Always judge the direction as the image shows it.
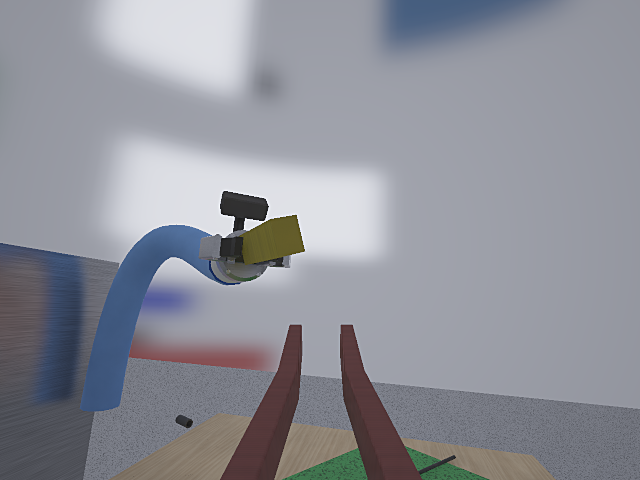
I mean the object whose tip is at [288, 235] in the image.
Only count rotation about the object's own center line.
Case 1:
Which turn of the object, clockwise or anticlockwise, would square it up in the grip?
Clockwise
